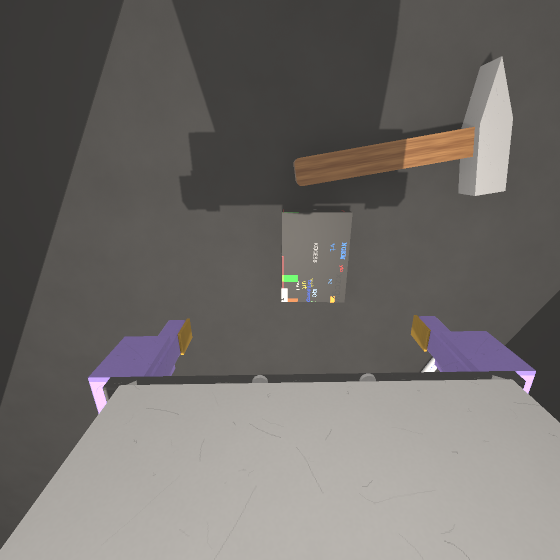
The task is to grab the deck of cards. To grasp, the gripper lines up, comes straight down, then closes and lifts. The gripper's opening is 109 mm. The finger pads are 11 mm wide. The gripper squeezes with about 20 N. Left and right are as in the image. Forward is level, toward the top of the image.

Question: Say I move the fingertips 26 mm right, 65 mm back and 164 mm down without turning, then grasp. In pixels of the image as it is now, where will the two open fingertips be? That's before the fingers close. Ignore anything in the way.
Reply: (262, 303) and (363, 302)

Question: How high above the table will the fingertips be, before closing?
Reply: 9 mm

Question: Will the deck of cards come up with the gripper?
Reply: No.

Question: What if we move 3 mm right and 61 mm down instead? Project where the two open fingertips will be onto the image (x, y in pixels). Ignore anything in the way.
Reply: (220, 282) and (379, 280)

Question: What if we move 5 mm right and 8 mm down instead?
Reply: (204, 320) and (414, 316)

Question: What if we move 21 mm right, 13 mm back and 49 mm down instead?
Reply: (244, 307) and (408, 305)

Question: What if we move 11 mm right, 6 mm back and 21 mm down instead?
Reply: (222, 317) and (414, 314)

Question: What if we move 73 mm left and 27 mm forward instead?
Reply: (25, 276) and (262, 272)

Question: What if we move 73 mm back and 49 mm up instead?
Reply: (177, 536) and (433, 532)

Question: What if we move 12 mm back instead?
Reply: (193, 347) and (408, 344)

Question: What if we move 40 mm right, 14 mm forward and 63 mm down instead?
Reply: (273, 262) and (434, 259)
